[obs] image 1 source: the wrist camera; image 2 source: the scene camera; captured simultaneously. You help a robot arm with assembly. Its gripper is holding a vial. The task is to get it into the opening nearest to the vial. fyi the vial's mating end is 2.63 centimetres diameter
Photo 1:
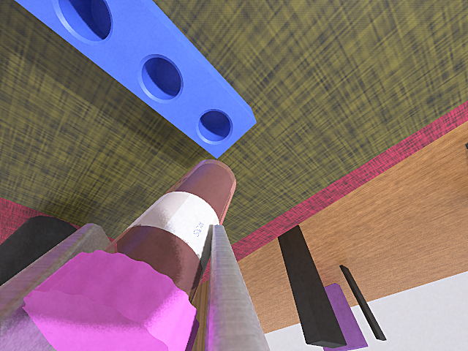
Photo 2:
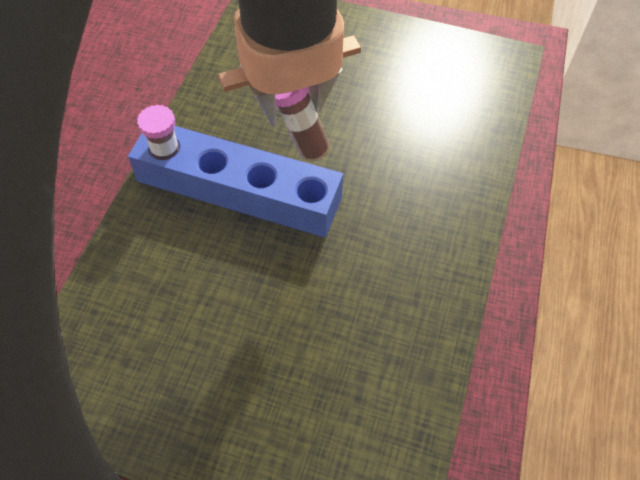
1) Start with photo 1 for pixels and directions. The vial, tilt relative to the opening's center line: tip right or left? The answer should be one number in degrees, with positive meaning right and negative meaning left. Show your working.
Tip at (213, 180)
50 mm back along its center line: (167, 249)
If it were straight, that would be at (206, 273)
The difference has a component of 40.0 px left
At about 3.13 px/mm, that's 40.0 / 3.13 = 12.8 mm
Its back end leans asin(12.8 / 50) = 15° that way, so its tip points right
Final answer: 15
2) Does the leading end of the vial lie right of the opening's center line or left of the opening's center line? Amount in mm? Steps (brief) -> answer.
Tip at (213, 180), opening at (214, 127)
Gap along the axis ≈ 62.8 mm
Pushed straight in, it lands at (217, 133)
Its miss has a component of 3.2 px right
Scale that way ≈ 1.21 px/mm
Offset = 3.2 / 1.21 = 2.6 mm
Final answer: right, 2.6 mm
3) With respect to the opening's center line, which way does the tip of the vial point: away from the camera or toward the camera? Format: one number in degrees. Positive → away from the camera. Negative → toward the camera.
11
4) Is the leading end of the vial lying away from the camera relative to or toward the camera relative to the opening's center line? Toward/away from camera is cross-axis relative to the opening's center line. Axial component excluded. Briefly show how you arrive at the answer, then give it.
Photo 1: tip at (213, 180), opening at (214, 127)
Photo 2: tip at (315, 150), opening at (311, 189)
Let g be the gap along the axis, d the offset away from photo 1's camera, and s the offset to the right in photo 1
s ≈ 2.6 mm
In photo 1 it looks 28.8 mm out along the axis: 0.39 g + 0.92 d - 0.02 s = 28.8
In photo 2 it looks 32.9 mm out along the axis: 0.58 g - 0.78 d + 0.23 s = 32.9
Solving: g = 62.3 mm, d = 4.9 mm
Final answer: away
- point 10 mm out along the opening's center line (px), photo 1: (213, 133)
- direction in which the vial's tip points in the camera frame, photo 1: [0.18, -0.40, 0.90]
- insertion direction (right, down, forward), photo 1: [-0.04, -0.61, 0.79]
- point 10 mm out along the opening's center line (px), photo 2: (311, 183)
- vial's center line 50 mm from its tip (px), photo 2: (296, 107)
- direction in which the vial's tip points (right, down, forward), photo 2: [0.30, 0.58, 0.76]
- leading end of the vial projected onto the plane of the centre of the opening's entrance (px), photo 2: (315, 193)
